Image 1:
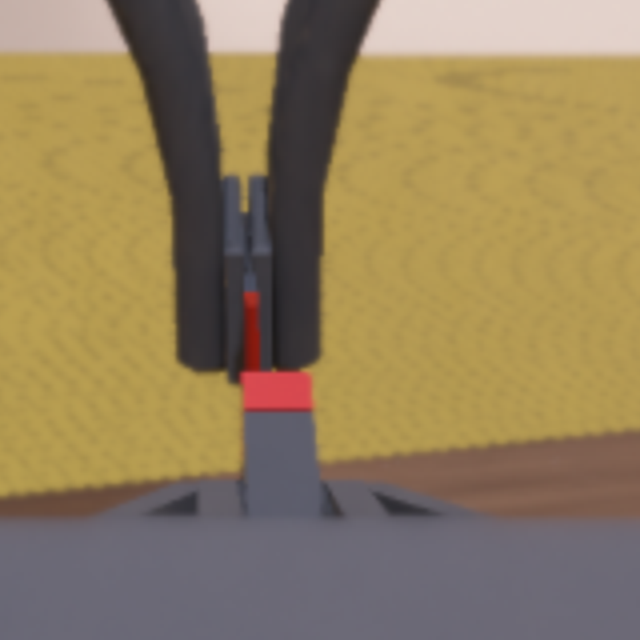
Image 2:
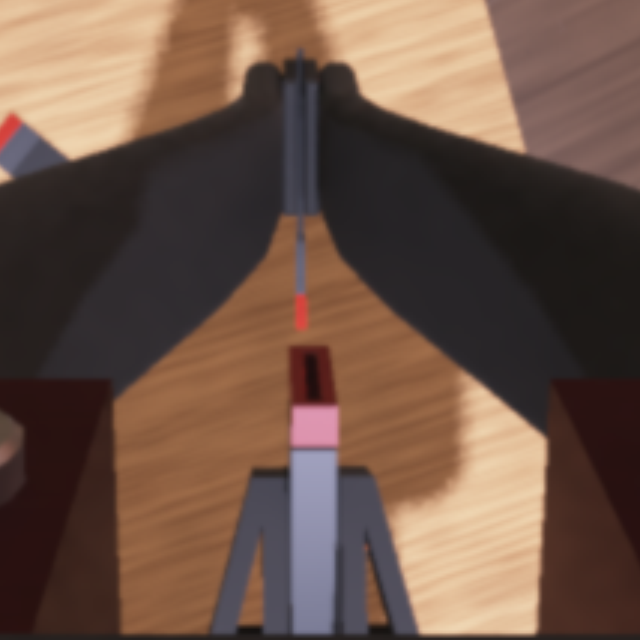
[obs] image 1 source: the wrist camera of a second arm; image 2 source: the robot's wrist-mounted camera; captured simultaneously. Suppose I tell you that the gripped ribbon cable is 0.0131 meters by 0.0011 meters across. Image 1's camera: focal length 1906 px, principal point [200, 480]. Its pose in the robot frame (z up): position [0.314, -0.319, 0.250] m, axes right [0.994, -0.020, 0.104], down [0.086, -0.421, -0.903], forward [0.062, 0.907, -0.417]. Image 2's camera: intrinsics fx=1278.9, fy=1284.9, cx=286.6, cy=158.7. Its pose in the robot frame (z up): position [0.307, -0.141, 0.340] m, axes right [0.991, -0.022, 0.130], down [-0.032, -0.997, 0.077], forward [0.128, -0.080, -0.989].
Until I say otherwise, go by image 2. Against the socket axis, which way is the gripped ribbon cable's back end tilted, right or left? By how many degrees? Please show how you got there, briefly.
Tip at [300, 320]
30 mm back along its center line: [299, 66]
If it were straight, that would be at [302, 71]
The difference has a component of 2.5 px left
At about 8.67 px/mm, that's 2.5 / 8.67 = 0.3 mm
Its back end leans asin(0.3 / 30) = 1° that way, so its tip points right
Answer: left, 1°

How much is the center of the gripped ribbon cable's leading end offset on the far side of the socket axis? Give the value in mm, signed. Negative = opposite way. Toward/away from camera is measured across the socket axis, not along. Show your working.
Image 2: tip at [300, 320], socket at [311, 374]
Image 1: tip at [253, 382], socket at [274, 464]
Let g be the gap along the axis, d the offset away from image 2's camera, and s the offset to the right in image 2
s ≈ -1.4 mm
In image 2 it looks 6.3 mm out along the axis: 0.91 g + 0.42 d = 6.3
In image 1 it looks 6.8 mm out along the axis: 0.58 g - 0.82 d - 0.02 s = 6.8
Solving: g = 8.1 mm, d = -2.5 mm
Answer: -2.5

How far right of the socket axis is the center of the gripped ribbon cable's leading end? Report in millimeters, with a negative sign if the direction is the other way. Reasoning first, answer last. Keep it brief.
Tip at [300, 320], socket at [311, 374]
Gap along the axis ≈ 8.1 mm
Pushed straight in, it lands at [300, 383]
Its miss has a component of 11.6 px left
Scale that way ≈ 8.24 px/mm
Offset = 11.6 / 8.24 = 1.4 mm
Answer: -1.4

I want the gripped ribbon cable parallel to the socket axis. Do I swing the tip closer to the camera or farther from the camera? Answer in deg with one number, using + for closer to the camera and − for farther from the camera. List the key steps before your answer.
If it were straight, the gripped ribbon cable would be seen about 67° from end-on
It's seen about 81° from end-on
Its back end leans 81 - 67 = 14° farther from the camera, so its tip points closer to the camera
Answer: -14

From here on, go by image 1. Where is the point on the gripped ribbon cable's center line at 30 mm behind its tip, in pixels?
[245, 283]

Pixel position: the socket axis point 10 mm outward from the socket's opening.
[270, 395]

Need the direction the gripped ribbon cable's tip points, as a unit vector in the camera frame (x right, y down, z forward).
[0.00, 0.37, -0.93]

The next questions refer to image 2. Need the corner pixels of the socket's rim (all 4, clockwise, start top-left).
[302, 351], [315, 351], [321, 399], [307, 399]

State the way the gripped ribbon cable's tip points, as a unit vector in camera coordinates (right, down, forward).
[0.00, 1.00, 0.02]

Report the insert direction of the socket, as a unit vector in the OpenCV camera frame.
[0.00, 0.96, 0.27]

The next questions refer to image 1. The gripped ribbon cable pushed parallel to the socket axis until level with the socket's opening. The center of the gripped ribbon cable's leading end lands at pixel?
[255, 438]

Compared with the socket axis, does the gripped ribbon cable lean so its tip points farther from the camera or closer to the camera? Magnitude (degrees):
closer, 14°

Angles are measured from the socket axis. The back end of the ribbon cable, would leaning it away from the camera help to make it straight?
No
